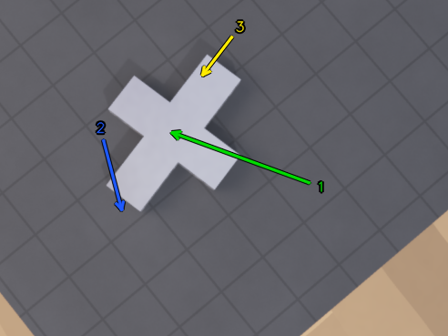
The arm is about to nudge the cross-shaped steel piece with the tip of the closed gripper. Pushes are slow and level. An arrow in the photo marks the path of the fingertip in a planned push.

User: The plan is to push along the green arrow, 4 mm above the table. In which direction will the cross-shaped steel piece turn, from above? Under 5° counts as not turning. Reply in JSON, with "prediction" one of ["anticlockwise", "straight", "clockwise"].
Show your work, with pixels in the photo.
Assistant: The push goes from (309, 182) to (172, 132).
In the photo, it goes mostly left.
The center of mass is at (174, 133).
The push's line passes through the center of mass.
Pushing left, through the center of mass, slides it with almost no turn.
Answer: {"prediction": "straight"}
